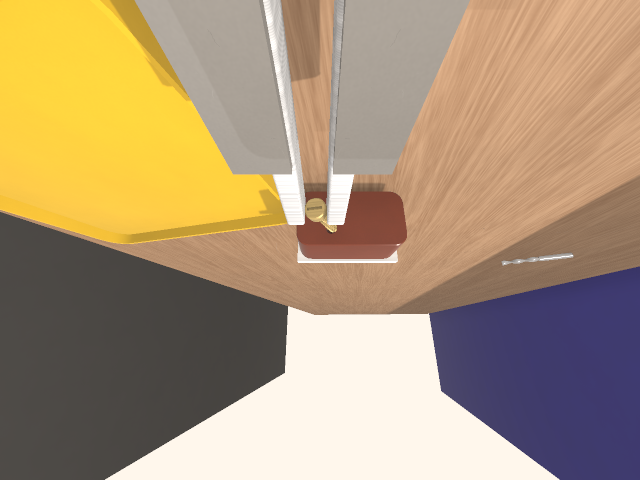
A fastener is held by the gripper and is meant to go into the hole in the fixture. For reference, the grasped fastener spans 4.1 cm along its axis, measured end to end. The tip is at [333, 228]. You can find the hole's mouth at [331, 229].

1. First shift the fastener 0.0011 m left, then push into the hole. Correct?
No. Tilt the fastener's rear end 15° right and 10° away from the camera, pivoting on its tip. Then make that move, and push it straight in.
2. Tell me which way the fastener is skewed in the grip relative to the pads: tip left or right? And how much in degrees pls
Right, 16°
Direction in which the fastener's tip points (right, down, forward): [0.27, 0.21, 0.94]
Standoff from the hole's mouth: 0.0020 m
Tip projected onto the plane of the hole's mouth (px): [332, 229]
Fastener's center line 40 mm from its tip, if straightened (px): [336, 196]
